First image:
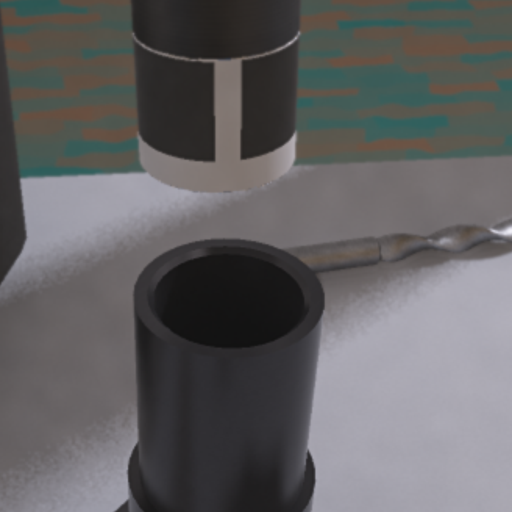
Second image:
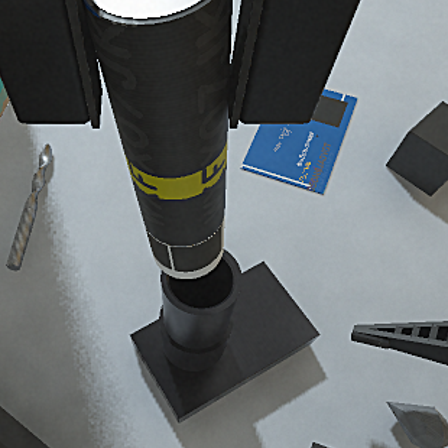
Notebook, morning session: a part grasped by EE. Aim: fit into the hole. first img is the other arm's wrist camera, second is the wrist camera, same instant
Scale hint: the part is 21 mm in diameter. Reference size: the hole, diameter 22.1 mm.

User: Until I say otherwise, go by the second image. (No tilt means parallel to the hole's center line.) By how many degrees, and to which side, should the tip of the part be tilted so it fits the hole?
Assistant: 5° to the left
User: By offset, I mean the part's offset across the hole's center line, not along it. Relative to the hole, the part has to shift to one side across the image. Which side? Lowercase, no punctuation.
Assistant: right
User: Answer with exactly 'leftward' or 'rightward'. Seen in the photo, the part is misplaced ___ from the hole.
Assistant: leftward
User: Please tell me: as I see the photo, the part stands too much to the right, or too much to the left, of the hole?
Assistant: Too much to the left
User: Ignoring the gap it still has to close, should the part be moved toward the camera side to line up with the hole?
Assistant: No
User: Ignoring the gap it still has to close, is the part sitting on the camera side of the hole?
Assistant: Yes
